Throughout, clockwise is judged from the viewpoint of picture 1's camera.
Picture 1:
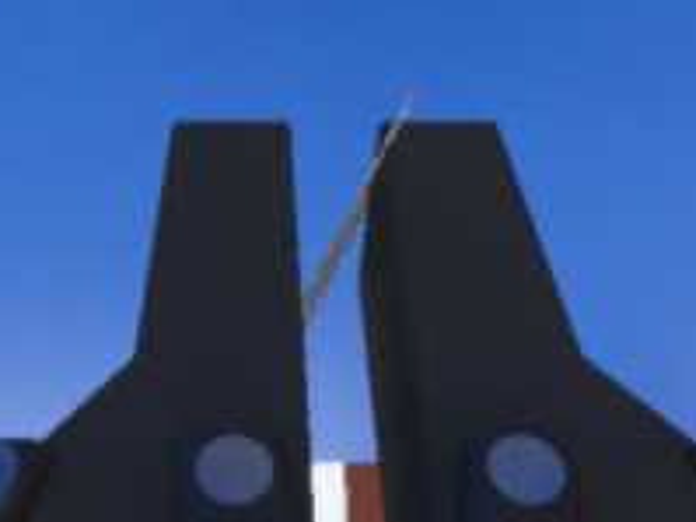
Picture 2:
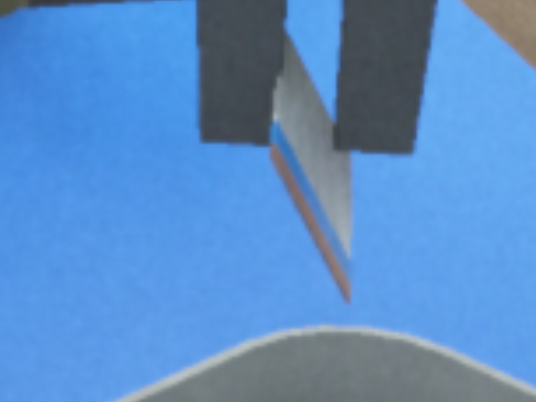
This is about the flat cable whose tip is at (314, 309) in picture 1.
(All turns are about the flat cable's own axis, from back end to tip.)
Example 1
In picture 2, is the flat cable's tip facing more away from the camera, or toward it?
Toward

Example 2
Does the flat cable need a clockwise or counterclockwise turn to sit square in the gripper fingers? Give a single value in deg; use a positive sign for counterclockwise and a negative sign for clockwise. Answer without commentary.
28

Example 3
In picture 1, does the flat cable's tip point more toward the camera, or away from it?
Away
